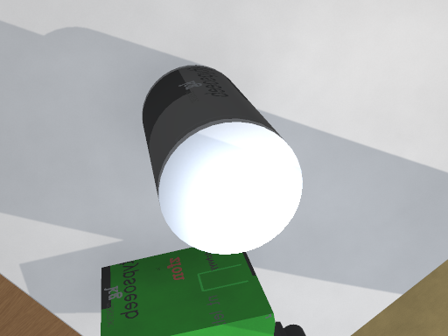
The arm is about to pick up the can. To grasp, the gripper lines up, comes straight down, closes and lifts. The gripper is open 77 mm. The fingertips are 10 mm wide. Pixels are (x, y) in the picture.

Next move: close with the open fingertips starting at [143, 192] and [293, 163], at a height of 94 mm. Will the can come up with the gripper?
Yes.
